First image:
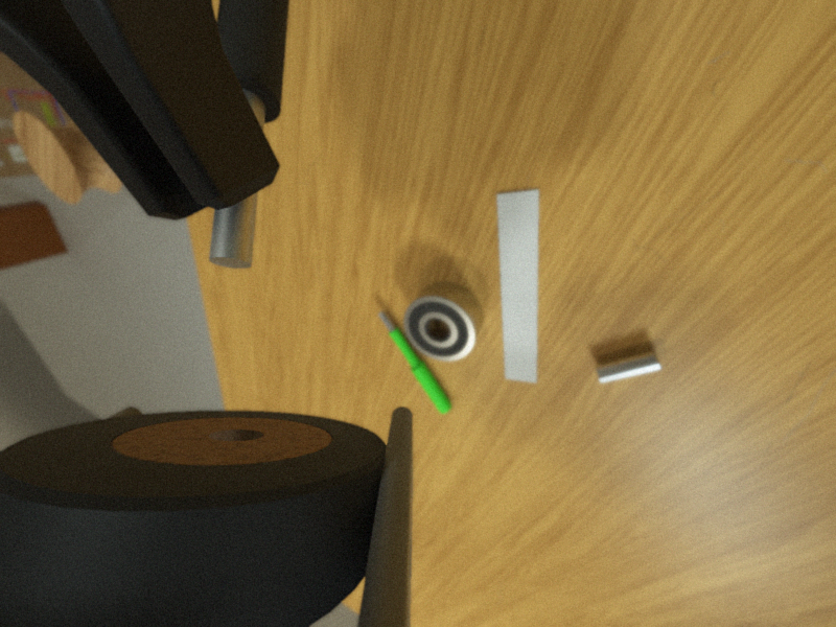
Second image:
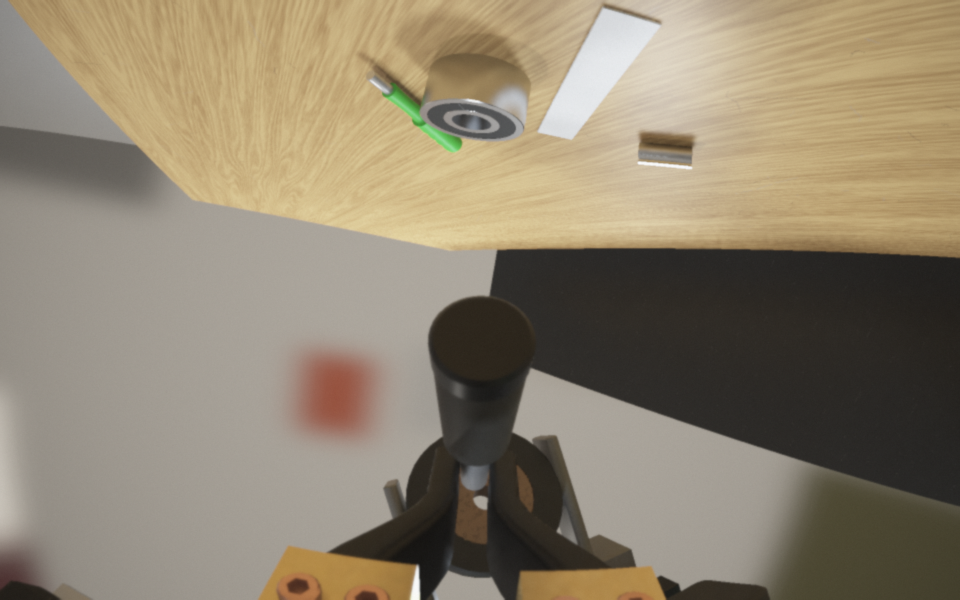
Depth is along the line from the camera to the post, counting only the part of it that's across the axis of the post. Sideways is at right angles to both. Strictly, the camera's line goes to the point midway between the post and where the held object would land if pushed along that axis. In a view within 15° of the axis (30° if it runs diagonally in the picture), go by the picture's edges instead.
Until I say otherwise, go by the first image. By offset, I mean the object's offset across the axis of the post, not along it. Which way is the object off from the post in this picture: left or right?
right
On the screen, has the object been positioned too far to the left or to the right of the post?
It has been positioned too far to the right.
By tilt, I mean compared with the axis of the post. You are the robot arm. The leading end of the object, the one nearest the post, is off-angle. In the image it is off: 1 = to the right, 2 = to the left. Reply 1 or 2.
1
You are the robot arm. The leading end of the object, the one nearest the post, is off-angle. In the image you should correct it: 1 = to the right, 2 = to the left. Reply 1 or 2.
2
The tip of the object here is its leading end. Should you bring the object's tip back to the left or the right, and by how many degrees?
The left, 4.9°
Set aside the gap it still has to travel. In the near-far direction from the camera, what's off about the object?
It's too near the camera.
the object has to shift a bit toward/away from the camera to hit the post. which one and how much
away, 2.4 mm
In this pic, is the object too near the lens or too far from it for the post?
Too near
